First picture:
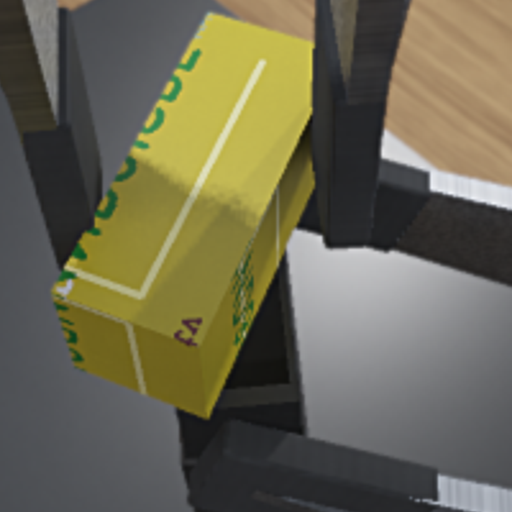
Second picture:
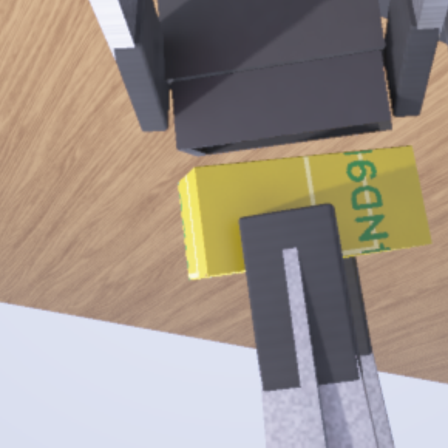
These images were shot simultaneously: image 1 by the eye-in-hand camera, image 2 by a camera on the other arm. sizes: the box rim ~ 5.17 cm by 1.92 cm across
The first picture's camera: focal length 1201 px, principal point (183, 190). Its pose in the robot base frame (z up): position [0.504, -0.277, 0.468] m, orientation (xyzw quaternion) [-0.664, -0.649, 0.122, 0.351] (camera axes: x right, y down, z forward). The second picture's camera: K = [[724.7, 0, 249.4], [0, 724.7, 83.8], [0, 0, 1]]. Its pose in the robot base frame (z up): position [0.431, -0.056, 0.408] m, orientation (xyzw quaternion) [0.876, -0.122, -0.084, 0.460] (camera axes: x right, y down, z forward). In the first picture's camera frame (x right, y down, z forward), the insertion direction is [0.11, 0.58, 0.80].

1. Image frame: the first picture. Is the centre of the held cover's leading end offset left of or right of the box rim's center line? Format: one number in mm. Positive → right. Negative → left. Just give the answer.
-1.9
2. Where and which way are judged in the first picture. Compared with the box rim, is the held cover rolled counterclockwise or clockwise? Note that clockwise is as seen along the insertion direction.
Clockwise
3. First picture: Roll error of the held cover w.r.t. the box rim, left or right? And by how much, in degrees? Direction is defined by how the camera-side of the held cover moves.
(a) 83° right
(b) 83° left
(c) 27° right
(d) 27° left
d
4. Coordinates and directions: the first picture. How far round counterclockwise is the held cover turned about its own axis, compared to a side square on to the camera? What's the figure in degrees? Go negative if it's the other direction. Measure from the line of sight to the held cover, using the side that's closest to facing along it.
-27
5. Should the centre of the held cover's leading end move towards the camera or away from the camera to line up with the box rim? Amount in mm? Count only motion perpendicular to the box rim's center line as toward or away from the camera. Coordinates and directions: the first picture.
0.4 mm away
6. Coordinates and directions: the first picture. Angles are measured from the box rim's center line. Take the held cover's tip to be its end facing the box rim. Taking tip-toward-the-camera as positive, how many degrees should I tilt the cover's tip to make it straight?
2 degrees
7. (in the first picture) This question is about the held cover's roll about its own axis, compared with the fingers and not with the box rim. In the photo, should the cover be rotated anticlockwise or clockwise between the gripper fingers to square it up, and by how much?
It should be rotated 27° anticlockwise between the fingers.
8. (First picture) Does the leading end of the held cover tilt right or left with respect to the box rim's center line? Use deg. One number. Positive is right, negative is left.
-2
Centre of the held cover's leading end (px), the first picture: (211, 249)
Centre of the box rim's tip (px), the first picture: (226, 265)
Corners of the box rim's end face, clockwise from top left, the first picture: (163, 149), (269, 138), (299, 401), (175, 412)
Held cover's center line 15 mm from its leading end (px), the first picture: (207, 198)
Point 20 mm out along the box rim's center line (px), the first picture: (215, 195)
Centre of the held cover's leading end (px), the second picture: (293, 163)
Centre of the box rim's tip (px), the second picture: (287, 139)
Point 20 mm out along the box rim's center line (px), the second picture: (297, 221)
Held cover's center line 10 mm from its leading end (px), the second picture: (299, 203)
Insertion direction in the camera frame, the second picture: [-0.11, -0.97, 0.21]
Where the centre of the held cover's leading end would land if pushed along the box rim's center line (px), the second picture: (290, 140)
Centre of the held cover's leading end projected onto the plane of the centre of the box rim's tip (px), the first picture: (214, 268)
